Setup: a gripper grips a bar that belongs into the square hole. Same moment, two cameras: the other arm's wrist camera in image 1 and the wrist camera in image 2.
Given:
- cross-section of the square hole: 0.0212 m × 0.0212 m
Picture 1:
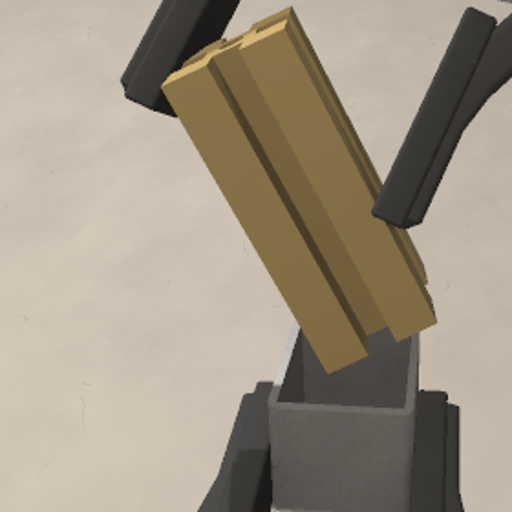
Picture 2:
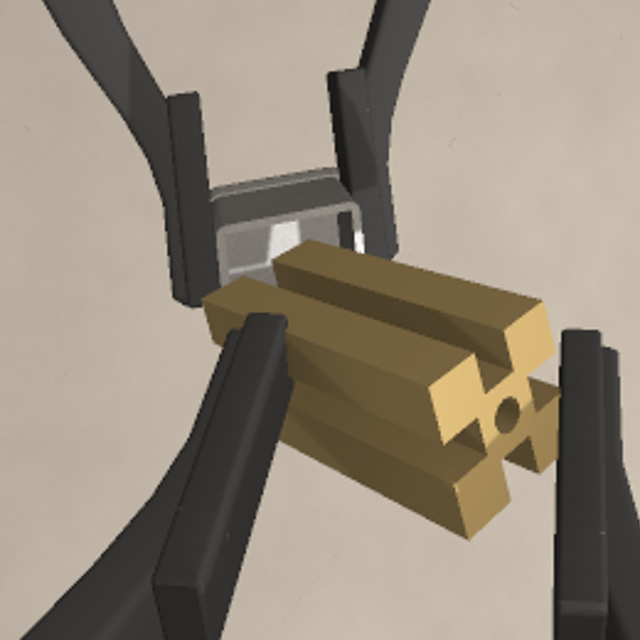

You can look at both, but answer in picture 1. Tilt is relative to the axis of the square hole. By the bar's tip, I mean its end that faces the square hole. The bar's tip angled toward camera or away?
toward

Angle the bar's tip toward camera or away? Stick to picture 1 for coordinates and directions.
away

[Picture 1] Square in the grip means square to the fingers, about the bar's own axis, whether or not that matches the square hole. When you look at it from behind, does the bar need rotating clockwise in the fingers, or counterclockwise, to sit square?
clockwise

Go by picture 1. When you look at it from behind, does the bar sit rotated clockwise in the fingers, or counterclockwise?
counterclockwise

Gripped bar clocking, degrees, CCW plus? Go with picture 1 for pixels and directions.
+22°

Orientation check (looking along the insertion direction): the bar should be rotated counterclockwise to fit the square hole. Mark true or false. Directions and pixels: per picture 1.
False

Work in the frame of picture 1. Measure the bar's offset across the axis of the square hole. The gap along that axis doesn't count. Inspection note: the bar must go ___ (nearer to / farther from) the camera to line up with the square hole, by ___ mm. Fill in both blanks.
Nearer to, 2.6 mm

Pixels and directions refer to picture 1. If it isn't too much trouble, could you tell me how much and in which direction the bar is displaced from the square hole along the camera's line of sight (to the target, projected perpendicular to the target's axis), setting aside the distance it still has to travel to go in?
2.6 mm away from the camera

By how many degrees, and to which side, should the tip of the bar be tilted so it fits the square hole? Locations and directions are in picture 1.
25° to the left

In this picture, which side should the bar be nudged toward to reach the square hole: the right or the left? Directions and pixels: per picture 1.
It should be nudged toward the left.

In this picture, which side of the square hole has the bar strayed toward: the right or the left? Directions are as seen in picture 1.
It has strayed toward the right.
